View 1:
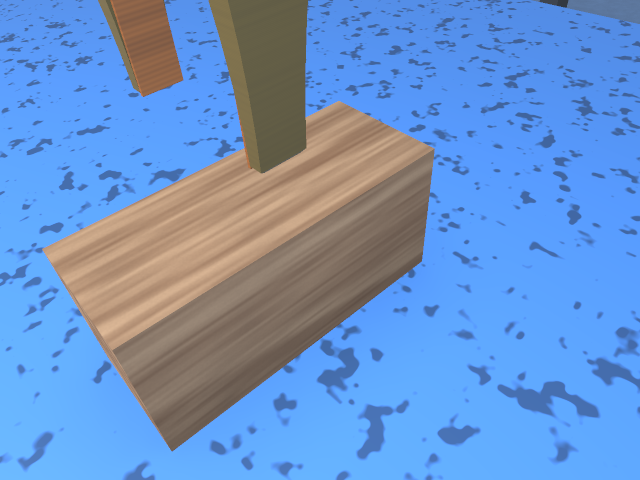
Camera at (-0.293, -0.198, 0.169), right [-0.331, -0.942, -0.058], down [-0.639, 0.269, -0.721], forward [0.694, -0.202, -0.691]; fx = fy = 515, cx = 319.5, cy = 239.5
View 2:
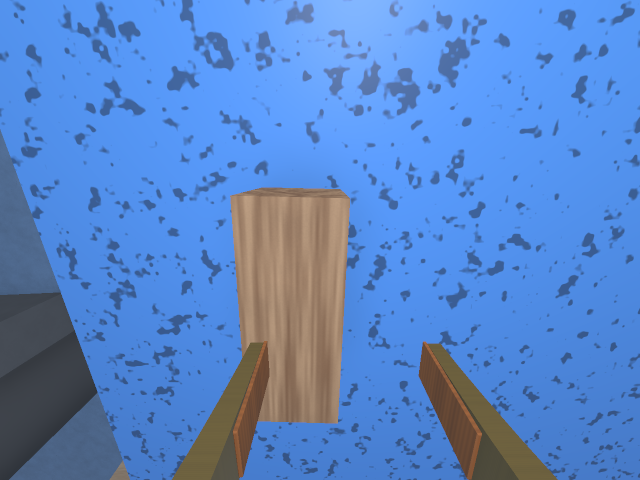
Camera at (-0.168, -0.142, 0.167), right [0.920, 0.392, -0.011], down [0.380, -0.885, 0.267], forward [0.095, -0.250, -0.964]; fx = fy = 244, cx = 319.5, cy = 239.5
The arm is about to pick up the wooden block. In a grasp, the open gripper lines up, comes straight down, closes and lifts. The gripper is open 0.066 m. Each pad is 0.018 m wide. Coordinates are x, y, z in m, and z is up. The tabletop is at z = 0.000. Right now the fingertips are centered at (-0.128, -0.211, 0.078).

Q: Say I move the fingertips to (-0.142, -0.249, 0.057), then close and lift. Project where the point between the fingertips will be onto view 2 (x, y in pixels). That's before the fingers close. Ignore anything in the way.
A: (289, 375)

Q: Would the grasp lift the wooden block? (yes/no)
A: yes
